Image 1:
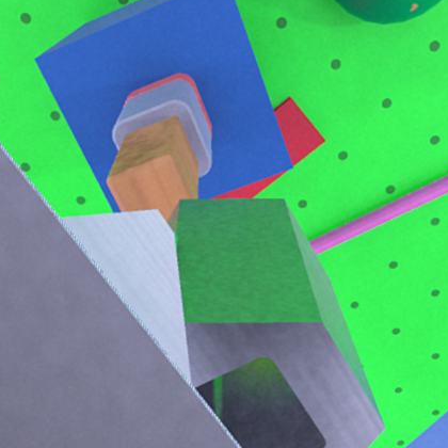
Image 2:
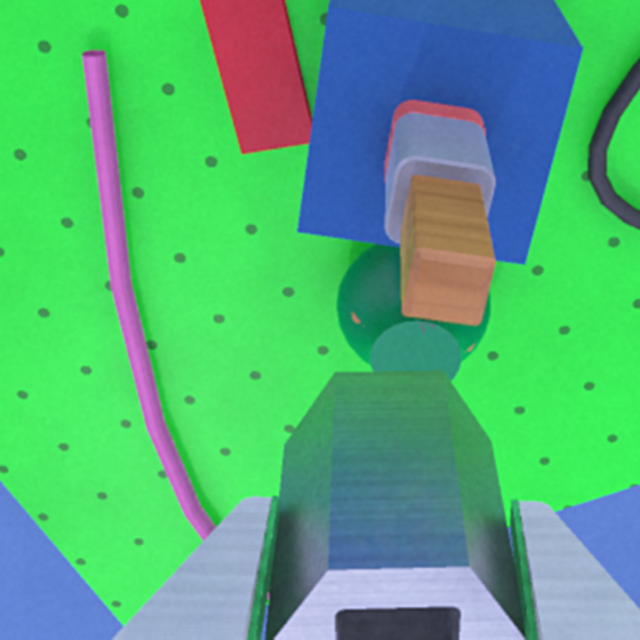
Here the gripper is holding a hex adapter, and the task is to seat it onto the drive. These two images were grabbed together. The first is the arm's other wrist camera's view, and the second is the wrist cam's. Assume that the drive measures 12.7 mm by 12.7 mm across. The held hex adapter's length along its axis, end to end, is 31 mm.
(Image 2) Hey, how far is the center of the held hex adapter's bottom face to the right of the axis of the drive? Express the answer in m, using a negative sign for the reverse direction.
-0.0097
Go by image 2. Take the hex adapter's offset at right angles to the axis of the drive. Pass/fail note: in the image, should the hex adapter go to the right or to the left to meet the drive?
To the right
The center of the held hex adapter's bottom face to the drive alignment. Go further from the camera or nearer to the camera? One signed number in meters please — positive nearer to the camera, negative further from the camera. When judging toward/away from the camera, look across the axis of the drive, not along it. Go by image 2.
+0.0094
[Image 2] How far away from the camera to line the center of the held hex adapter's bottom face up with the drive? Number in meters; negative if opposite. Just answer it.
-0.0094
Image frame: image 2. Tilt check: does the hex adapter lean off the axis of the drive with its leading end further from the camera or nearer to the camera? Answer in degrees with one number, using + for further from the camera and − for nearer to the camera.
-0.8
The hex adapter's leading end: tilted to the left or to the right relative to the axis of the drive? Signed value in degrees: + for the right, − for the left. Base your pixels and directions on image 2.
-1.9
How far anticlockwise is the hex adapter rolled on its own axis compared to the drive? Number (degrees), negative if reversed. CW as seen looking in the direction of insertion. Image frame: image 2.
+8.9
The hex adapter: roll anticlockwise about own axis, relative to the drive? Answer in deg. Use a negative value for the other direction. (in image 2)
+8.9
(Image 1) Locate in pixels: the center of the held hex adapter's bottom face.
(231, 276)
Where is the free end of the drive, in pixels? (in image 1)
(151, 200)
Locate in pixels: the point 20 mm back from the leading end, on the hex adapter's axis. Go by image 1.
(236, 360)
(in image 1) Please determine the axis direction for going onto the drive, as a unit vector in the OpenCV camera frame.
[0.00, -0.46, 0.89]
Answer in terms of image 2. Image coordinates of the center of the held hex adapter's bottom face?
(388, 441)
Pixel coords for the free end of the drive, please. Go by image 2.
(448, 291)
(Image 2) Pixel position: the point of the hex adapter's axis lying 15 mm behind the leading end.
(392, 529)
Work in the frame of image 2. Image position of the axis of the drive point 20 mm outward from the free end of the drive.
(457, 374)
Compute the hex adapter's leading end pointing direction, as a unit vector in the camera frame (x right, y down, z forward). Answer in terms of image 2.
[-0.04, -0.44, 0.90]
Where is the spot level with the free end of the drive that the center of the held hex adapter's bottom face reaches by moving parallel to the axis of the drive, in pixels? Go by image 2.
(388, 344)
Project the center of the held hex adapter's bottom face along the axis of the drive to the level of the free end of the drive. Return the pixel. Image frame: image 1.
(226, 214)
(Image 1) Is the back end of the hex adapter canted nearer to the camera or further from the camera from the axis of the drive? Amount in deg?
nearer, 2.0°
